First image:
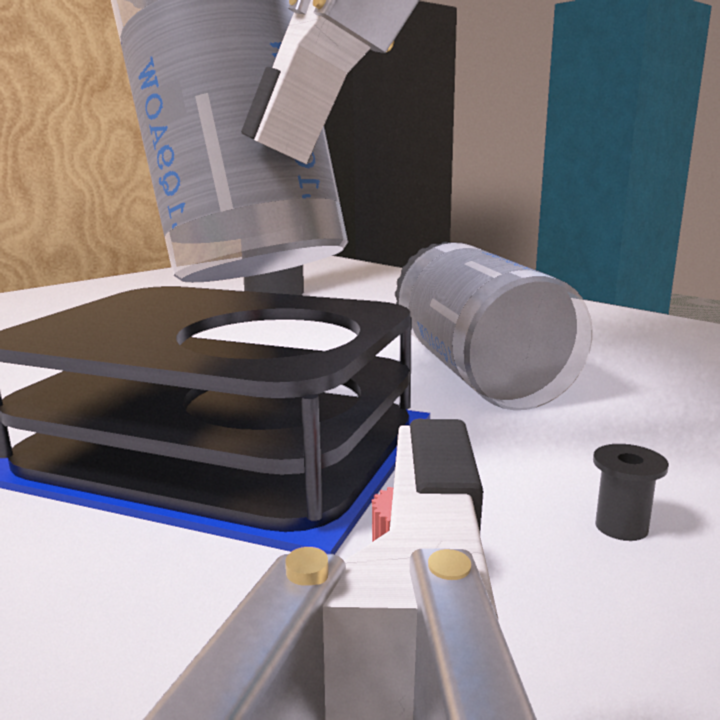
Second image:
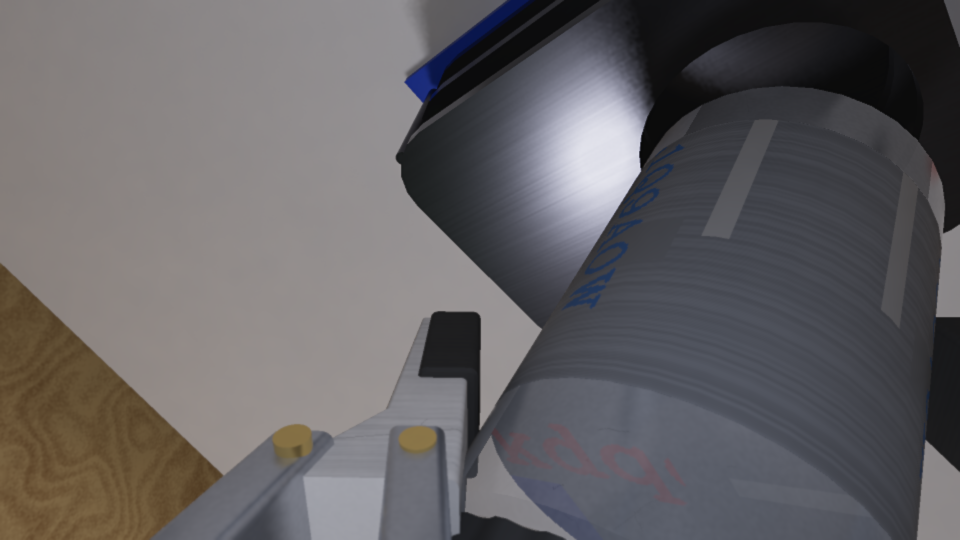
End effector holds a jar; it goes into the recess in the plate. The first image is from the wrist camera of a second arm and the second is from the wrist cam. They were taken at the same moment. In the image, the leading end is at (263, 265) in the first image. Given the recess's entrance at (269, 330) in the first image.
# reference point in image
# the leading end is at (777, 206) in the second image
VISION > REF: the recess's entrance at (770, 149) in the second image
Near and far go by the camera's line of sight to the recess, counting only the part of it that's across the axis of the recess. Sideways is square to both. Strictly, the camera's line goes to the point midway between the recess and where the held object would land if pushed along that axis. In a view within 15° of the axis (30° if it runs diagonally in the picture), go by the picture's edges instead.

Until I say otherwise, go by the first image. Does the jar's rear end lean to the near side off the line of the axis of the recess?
no
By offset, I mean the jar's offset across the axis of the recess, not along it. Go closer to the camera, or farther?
Closer.
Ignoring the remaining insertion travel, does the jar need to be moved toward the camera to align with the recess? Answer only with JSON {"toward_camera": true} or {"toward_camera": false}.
{"toward_camera": true}
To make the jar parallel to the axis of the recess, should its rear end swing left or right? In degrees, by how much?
right, 9°
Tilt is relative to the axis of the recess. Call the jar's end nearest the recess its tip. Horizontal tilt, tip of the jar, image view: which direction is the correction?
Left
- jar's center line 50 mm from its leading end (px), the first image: (232, 122)
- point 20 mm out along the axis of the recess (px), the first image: (266, 275)
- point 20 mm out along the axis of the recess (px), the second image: (782, 197)
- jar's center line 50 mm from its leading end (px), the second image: (719, 367)
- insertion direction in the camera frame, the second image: [0.20, -0.70, 0.69]
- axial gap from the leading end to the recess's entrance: 23.5 mm
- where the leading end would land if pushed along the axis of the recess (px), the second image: (763, 149)
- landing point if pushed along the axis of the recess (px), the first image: (267, 329)
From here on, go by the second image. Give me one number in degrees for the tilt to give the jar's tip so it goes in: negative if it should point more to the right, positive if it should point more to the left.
+18°
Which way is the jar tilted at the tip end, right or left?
Right
